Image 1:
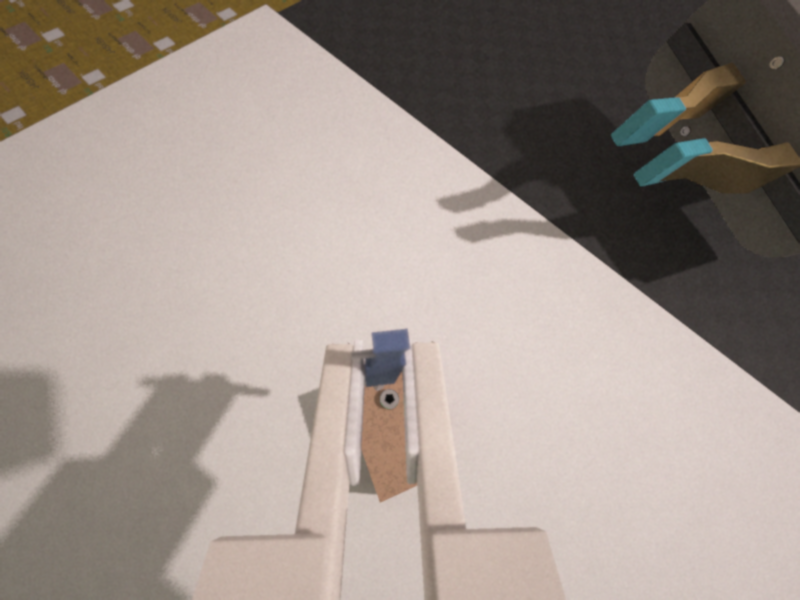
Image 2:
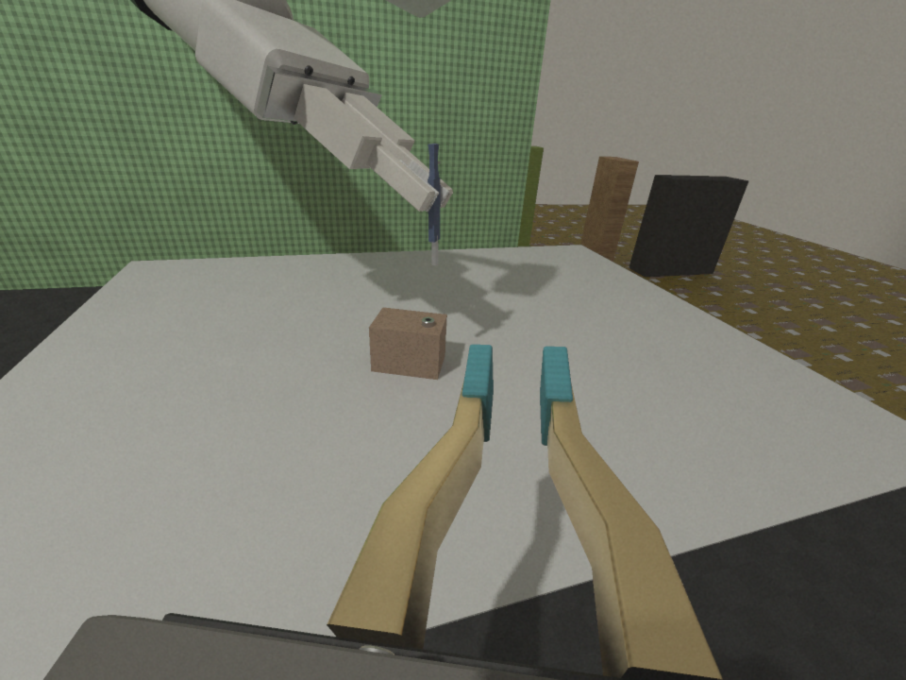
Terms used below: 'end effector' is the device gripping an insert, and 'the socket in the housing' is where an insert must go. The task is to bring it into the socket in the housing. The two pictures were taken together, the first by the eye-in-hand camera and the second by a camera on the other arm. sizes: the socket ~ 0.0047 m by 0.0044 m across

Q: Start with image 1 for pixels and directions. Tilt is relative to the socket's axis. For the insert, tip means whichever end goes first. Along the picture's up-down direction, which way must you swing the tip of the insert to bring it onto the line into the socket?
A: Downward
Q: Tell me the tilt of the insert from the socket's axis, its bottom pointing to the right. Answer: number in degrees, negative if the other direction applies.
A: 0
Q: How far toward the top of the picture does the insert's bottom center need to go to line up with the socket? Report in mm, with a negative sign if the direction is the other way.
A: 0.2
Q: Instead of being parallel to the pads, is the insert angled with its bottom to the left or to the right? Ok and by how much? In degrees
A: left, 4°
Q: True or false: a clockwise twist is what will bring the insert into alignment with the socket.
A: False
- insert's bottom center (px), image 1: [377, 385]
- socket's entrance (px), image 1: [389, 398]
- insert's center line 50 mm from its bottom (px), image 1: [385, 358]
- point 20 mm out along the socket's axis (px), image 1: [392, 391]
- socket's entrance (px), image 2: [428, 319]
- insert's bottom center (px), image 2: [434, 264]
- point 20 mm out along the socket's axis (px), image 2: [429, 290]
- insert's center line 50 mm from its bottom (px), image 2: [433, 177]
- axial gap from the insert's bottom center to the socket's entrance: 35.2 mm
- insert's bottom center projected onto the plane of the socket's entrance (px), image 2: [433, 316]
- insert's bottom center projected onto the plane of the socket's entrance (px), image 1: [375, 399]
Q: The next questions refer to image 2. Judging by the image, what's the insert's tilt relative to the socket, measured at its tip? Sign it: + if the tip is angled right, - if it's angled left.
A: 2°
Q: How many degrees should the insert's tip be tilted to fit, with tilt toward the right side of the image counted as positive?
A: -2°
